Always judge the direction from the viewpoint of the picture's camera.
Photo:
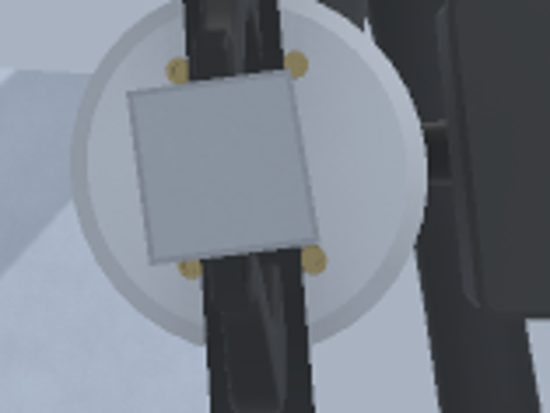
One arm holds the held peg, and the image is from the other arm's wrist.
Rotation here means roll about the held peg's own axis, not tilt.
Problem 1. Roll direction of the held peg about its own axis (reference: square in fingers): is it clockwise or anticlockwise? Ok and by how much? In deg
5° anticlockwise
